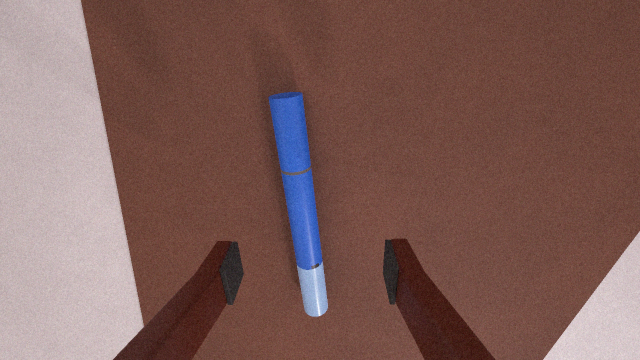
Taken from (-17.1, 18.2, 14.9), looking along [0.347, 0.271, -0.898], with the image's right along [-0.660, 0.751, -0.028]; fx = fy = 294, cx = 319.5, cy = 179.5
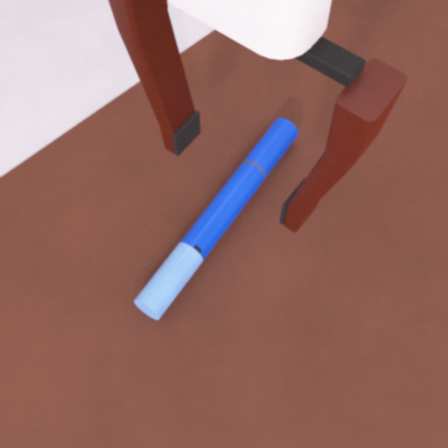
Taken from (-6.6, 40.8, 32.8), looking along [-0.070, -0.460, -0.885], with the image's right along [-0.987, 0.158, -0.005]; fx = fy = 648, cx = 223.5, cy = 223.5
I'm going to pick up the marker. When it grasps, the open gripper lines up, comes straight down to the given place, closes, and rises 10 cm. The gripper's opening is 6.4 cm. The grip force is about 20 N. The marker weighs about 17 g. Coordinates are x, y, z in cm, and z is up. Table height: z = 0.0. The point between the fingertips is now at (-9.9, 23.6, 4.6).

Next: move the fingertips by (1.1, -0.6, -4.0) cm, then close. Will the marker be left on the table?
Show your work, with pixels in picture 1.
Open fingertips: (240, 217) and (350, 215)
Their height above the table: 0.6 cm
Way in: clear.
The fingers overlap it by 1.0 cm from their tips.
Width at the pads: 1.6 cm
Once gripped, the pads press on it head-on.
Weight: about 17 g
Center of mass: (303, 220), 0.2 cm horizontally from the middle of where it's gripped
The pads can hold that.
Answer: No.

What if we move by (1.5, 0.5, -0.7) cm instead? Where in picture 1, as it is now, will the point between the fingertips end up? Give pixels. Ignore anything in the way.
(301, 269)

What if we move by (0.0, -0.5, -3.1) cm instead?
(307, 213)

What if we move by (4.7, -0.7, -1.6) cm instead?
(246, 280)

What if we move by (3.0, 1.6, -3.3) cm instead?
(303, 263)
